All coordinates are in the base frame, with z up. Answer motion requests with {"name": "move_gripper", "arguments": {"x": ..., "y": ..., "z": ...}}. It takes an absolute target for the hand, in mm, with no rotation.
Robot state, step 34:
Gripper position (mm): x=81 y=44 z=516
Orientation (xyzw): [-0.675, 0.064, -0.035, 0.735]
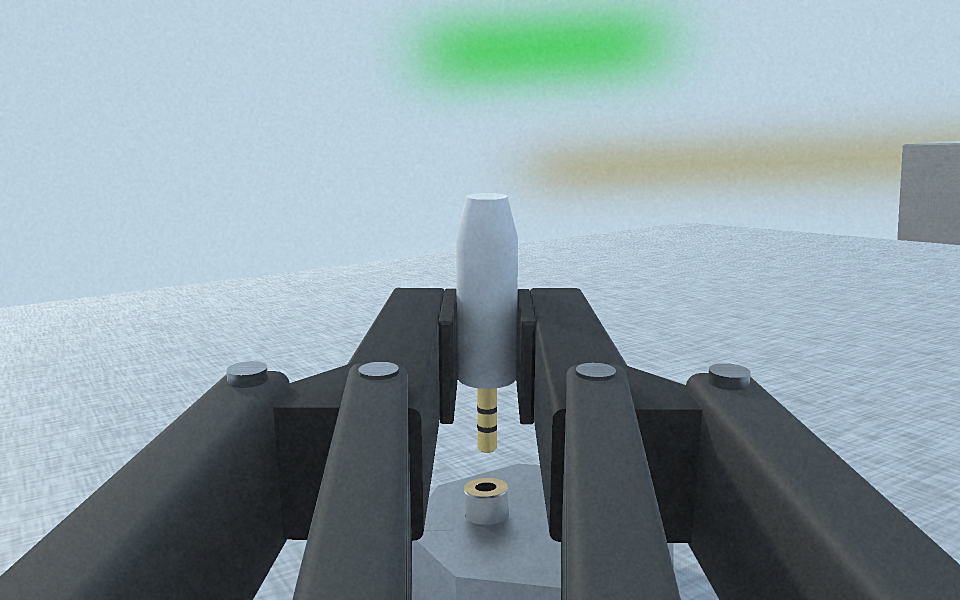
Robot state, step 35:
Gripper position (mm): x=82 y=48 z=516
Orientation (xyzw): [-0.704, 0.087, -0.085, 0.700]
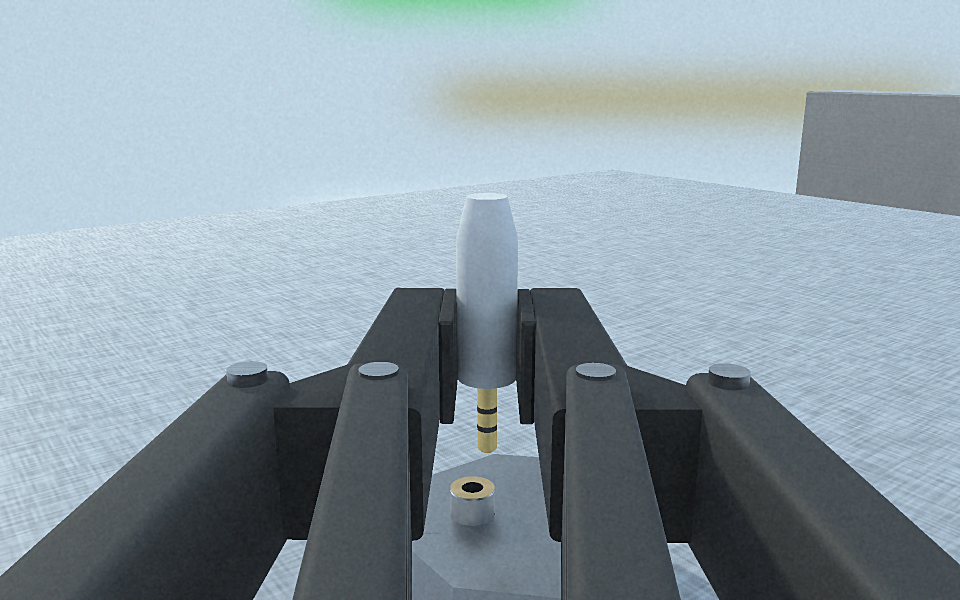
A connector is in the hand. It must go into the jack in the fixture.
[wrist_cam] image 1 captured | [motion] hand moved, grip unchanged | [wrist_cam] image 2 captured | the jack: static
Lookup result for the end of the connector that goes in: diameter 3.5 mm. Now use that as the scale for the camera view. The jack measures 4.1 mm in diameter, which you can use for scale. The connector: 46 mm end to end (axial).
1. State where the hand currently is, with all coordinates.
x=82 y=48 z=516

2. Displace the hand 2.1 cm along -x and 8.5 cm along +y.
{"name": "move_gripper", "arguments": {"x": 61, "y": 133, "z": 516}}

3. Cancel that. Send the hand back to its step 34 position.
{"name": "move_gripper", "arguments": {"x": 81, "y": 44, "z": 516}}

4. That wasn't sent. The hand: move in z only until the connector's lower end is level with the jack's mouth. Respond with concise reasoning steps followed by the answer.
Now at x=82 y=48 z=516
Move by x=0 y=0 z=-9
x: 82 + 0 = 82
y: 48 + 0 = 48
z: 516 - 9 = 507
=> {"name": "move_gripper", "arguments": {"x": 82, "y": 48, "z": 507}}
